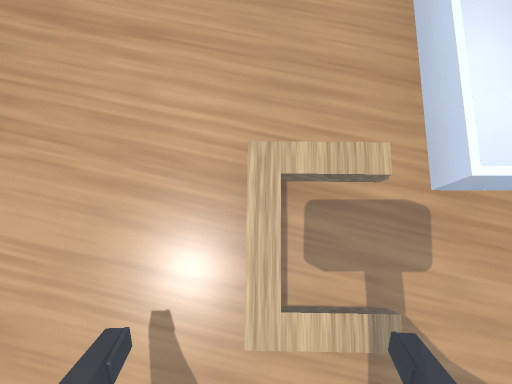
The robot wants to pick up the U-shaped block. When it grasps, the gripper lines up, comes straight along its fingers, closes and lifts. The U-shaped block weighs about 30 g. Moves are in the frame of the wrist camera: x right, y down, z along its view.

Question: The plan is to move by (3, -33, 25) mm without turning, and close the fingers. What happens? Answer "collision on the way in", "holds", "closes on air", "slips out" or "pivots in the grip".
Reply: holds

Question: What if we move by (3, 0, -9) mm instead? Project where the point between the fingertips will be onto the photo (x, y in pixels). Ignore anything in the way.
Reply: (267, 349)

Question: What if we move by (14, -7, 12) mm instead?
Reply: (291, 308)
